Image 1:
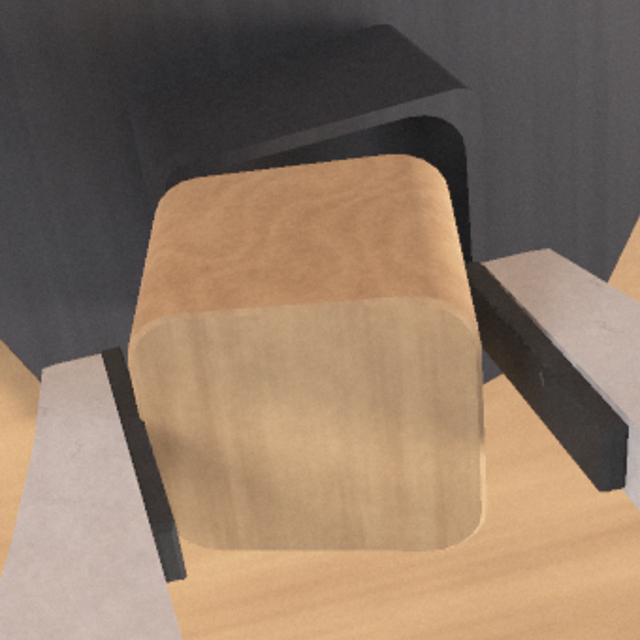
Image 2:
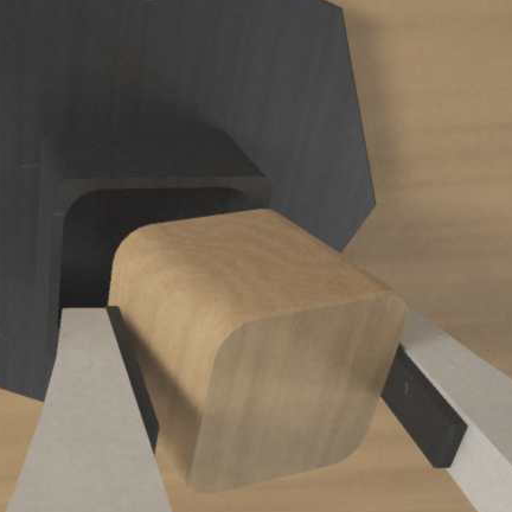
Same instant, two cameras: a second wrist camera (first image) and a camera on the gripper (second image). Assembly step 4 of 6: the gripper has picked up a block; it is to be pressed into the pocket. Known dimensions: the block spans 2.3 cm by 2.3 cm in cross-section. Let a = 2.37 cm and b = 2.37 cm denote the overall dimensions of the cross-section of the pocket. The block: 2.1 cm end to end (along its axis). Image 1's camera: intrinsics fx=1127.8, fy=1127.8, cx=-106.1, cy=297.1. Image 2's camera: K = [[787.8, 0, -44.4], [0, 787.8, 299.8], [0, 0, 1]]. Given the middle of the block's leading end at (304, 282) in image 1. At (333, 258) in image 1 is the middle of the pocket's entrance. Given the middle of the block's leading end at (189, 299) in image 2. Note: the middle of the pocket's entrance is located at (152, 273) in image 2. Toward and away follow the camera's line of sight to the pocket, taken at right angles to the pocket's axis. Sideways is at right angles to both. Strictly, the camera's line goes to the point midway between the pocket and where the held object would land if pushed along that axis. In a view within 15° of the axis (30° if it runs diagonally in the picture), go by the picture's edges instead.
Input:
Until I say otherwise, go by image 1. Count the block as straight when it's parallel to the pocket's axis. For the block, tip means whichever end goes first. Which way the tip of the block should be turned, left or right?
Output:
It should be turned to the left.
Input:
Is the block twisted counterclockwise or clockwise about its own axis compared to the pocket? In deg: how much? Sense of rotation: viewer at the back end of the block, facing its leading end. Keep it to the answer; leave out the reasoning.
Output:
1 degree clockwise
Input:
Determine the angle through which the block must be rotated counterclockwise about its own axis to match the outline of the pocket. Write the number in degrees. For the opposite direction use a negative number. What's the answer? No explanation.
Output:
1
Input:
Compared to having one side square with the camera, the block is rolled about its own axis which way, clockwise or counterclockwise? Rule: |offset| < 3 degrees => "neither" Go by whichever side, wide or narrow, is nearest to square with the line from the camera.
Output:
counterclockwise
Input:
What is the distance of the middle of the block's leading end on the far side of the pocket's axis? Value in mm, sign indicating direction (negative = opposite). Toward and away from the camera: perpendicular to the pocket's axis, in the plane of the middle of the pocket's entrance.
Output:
-2.5
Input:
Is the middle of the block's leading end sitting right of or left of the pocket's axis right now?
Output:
left
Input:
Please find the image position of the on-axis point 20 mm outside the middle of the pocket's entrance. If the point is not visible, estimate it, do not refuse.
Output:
(423, 388)
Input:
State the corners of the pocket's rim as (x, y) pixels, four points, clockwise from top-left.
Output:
(179, 179), (463, 102), (476, 331), (222, 393)
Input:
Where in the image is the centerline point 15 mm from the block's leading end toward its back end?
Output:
(305, 390)
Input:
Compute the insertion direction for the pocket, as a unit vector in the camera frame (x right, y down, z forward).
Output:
[0.00, -0.51, 0.86]
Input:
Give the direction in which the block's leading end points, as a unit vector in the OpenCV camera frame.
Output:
[0.28, -0.56, 0.78]
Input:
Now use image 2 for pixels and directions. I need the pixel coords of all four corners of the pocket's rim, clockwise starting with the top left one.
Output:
(65, 189), (261, 186), (230, 348), (55, 351)
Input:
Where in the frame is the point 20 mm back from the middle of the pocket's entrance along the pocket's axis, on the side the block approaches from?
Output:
(192, 364)
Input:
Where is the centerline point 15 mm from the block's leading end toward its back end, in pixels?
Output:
(263, 367)
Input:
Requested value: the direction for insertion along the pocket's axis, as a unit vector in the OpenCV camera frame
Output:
[0.00, -0.51, 0.86]
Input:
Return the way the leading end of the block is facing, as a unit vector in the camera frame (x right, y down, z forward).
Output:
[-0.29, -0.50, 0.82]
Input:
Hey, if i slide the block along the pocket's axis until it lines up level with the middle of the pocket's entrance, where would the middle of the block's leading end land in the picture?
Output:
(181, 282)
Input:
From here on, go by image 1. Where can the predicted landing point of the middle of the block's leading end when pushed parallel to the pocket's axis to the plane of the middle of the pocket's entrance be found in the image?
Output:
(289, 257)
